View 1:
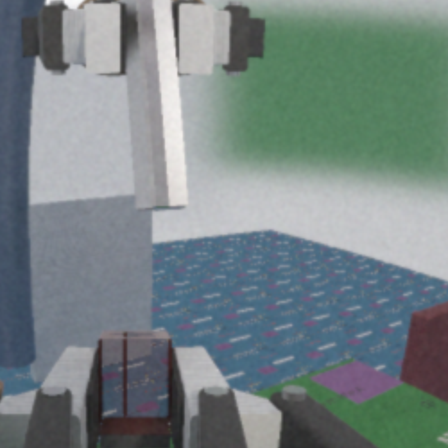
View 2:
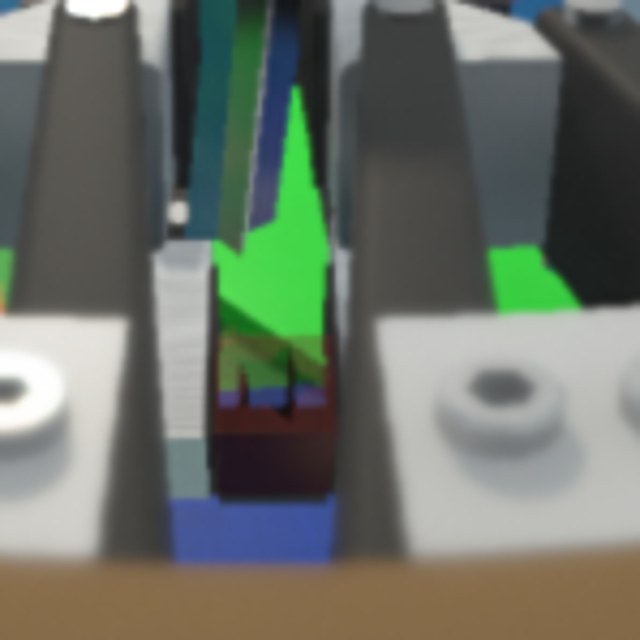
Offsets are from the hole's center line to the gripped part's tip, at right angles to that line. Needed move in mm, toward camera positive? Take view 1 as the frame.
-7.7 mm
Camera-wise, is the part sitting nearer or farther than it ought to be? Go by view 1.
nearer
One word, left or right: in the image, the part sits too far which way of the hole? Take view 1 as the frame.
right
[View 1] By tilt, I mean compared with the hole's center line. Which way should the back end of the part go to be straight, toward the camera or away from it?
Away from the camera, by 2°.
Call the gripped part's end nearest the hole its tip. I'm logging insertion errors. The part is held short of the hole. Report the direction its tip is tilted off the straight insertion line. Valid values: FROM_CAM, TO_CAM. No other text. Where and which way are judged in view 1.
FROM_CAM
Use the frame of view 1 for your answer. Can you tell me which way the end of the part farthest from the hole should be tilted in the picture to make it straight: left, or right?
Right
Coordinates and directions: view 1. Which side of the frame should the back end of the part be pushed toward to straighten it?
Right
